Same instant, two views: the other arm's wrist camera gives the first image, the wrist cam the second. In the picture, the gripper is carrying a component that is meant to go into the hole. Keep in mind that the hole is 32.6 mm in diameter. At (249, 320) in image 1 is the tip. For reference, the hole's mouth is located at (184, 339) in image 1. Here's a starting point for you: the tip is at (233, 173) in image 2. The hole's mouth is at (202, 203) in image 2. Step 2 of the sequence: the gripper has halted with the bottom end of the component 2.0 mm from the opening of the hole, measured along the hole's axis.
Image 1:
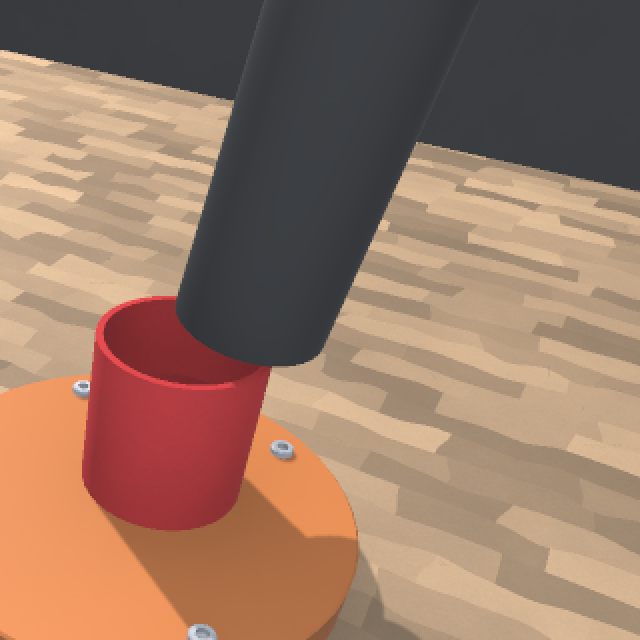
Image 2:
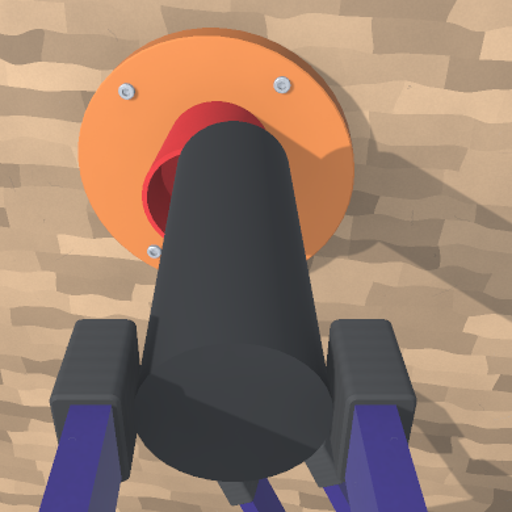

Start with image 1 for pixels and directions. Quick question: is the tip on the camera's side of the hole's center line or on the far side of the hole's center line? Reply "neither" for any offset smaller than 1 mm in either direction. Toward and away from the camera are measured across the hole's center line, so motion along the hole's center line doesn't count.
Far side

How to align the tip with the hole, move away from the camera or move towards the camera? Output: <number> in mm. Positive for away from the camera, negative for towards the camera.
-8

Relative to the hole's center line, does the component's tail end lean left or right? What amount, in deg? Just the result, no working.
Right, 6°

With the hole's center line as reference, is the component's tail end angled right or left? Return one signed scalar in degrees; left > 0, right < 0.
-6

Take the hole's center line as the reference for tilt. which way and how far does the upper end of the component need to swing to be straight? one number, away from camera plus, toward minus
+2°

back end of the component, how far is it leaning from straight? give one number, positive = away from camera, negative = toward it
-2°
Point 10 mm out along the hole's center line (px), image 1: (192, 293)
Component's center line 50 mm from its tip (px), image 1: (345, 63)
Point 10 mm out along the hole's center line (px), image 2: (196, 221)
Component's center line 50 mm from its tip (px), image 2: (233, 289)
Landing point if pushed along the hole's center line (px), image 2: (234, 169)
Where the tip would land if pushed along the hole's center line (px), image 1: (247, 328)

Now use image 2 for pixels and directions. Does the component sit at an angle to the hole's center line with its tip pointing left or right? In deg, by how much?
Left, 7°

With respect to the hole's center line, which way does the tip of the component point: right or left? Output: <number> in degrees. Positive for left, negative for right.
7

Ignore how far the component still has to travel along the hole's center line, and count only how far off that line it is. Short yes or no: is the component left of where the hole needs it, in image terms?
No
